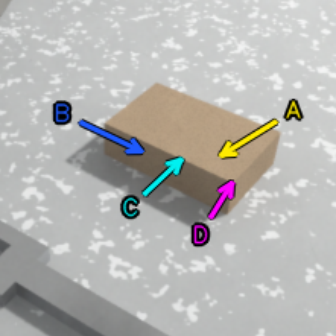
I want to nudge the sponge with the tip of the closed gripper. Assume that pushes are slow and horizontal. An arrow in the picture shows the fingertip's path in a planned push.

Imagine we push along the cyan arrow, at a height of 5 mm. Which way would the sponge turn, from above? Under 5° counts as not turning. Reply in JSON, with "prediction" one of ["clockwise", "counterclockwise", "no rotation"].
{"prediction": "no rotation"}
